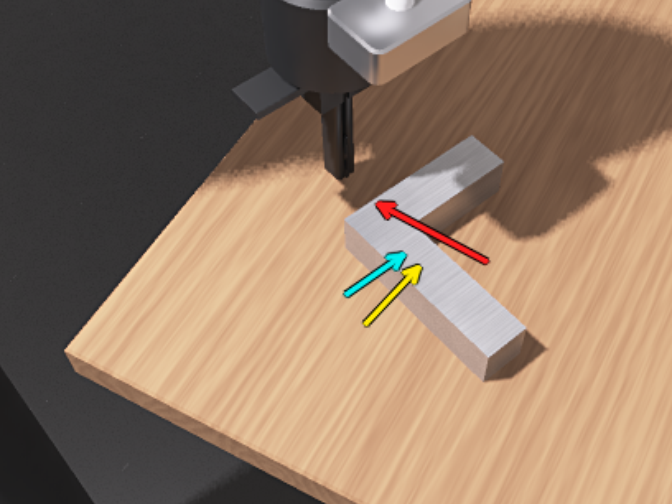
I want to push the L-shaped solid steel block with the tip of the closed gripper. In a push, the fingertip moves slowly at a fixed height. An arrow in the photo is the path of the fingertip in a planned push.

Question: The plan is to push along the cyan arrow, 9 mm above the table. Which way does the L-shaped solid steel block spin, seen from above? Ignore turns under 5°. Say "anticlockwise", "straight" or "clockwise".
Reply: clockwise
